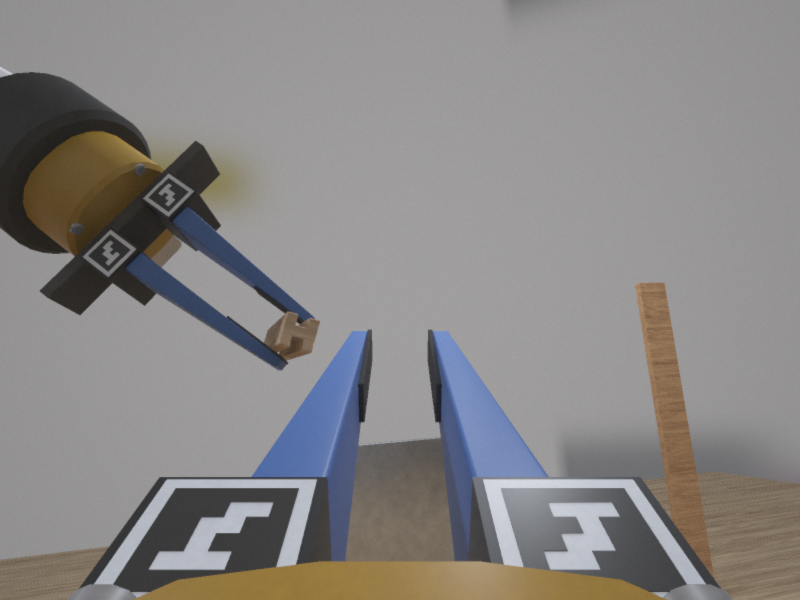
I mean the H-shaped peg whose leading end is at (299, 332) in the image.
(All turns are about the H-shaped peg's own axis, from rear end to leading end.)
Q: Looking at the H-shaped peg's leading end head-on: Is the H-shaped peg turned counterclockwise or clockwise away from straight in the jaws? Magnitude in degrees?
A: 23 degrees counterclockwise

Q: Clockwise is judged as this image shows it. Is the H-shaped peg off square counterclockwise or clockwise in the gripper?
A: counterclockwise

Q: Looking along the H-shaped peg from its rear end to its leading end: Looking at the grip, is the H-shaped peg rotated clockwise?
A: yes
